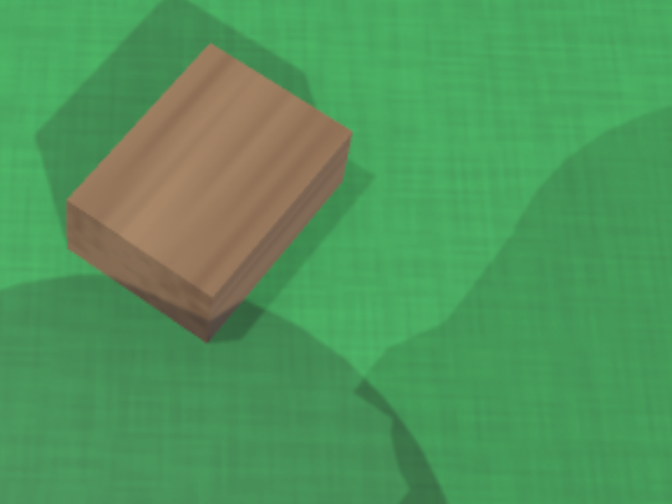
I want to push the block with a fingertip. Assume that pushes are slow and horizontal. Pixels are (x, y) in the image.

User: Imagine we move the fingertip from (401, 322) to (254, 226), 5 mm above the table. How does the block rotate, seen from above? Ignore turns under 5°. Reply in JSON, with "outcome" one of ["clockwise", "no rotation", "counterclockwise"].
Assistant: {"outcome": "no rotation"}
